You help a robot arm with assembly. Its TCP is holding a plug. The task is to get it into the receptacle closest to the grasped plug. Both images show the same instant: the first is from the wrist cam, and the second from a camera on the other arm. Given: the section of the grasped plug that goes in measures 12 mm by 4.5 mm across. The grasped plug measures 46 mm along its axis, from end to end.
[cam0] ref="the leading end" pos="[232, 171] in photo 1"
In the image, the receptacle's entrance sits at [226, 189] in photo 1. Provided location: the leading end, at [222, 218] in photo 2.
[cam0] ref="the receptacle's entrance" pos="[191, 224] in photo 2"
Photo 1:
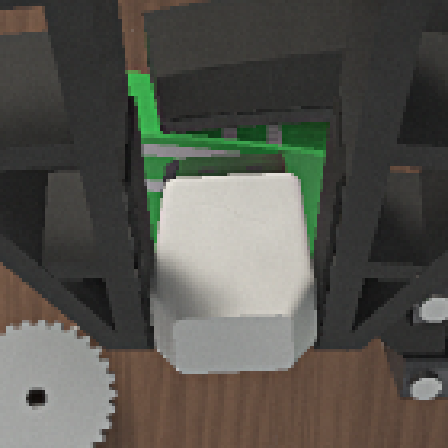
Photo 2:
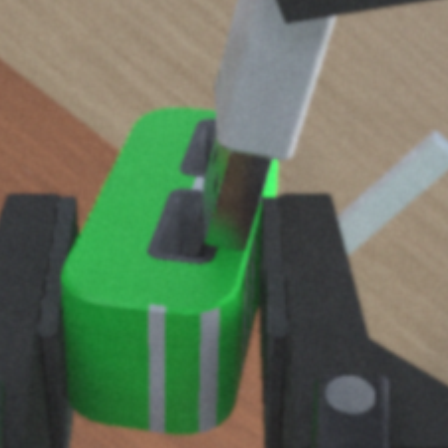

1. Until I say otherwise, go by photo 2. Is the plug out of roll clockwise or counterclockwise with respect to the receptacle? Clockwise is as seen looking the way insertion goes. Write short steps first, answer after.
Across its leading end, its midline runs from [202, 214] to [242, 222]
Matched to the receptacle, that would run from [203, 212] to [242, 224]
So it's rolled about 11° counterclockwise
Answer: counterclockwise
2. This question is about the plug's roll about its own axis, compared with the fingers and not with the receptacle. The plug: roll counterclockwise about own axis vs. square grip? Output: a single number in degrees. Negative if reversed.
+3
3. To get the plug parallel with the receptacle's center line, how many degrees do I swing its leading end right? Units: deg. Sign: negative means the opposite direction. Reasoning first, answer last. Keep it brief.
Leading end at [222, 218]
20 mm back along its center line: [270, 56]
If it were straight, that would be at [228, 50]
The difference has a component of 42.4 px right
At about 9.82 px/mm, that's 42.4 / 9.82 = 4.3 mm
Its tail end leans asin(4.3 / 20) = 12° that way, so its leading end points left
Answer: +12
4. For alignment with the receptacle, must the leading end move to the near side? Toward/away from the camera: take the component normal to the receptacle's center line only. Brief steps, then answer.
Photo 2: leading end at [222, 218], receptacle at [191, 224]
Photo 1: leading end at [232, 171], receptacle at [226, 189]
Let g be the gap along the axis, d the offset away from photo 2's camera, and s the offset to the right in photo 2
s ≈ 3.5 mm
In photo 2 it looks 0.7 mm out along the axis: 0.84 g + 0.54 d - 0.01 s = 0.7
In photo 1 it looks 0.8 mm across the axis (right is positive): -1.0 d - 0.03 s = 0.8
Solving: g = 1.5 mm, d = -0.9 mm
Answer: no
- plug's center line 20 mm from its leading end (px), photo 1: [233, 232]
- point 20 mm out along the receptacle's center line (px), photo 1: [226, 285]
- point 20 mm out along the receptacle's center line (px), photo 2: [193, 59]
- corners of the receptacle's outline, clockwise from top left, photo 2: [179, 192], [224, 197], [204, 259], [155, 253]
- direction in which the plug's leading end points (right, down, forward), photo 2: [-0.24, 0.86, 0.46]
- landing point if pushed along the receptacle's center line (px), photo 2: [222, 229]
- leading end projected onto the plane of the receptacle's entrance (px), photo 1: [232, 165]
